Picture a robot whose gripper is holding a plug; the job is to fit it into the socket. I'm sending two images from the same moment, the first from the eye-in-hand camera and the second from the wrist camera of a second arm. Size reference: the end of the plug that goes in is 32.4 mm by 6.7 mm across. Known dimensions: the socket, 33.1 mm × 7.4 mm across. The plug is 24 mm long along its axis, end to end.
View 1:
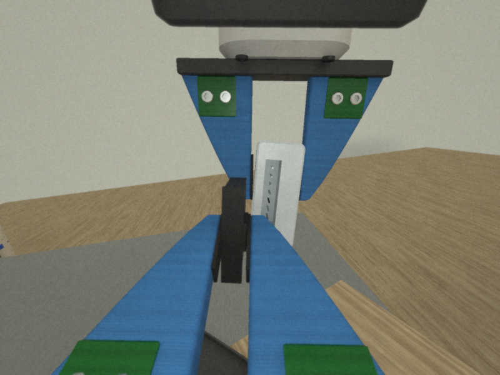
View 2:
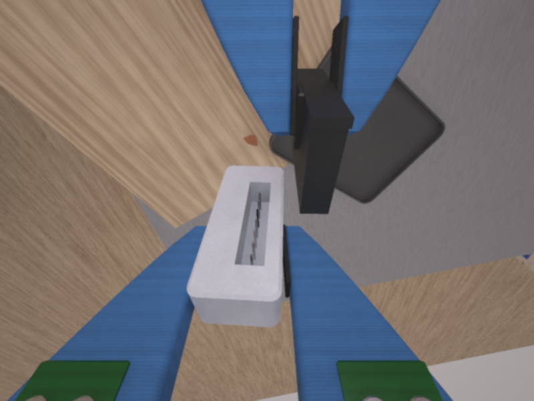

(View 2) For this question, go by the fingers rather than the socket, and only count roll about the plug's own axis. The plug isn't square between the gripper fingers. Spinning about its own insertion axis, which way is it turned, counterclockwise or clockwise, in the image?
clockwise
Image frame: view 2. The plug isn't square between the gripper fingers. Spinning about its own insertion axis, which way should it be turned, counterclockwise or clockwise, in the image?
counterclockwise
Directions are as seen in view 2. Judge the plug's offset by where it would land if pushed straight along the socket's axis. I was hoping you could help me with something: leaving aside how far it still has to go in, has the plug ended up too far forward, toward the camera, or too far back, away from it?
back
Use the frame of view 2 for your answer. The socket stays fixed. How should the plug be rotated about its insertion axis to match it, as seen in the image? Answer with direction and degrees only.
clockwise 2 degrees
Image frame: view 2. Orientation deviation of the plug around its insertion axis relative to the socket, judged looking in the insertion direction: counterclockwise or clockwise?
counterclockwise
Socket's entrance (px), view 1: (270, 194)
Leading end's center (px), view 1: (237, 214)
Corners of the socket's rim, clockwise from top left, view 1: (265, 159), (281, 160), (274, 228), (259, 226)
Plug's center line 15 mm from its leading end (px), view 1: (234, 227)
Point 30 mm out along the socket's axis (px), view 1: (276, 215)
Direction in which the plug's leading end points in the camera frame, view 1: [0.02, -0.22, 0.98]
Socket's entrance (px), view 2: (255, 216)
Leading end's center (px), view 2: (306, 174)
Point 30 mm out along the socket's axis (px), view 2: (250, 117)
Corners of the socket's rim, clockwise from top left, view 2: (250, 181), (271, 182), (264, 266), (234, 264)
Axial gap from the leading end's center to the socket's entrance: 10.4 mm
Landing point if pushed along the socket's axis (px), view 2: (303, 201)
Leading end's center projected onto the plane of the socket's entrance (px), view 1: (239, 207)
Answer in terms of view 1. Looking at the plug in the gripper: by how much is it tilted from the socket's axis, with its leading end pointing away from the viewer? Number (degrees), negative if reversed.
-1
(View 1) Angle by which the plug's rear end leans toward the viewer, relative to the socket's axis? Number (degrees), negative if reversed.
-1
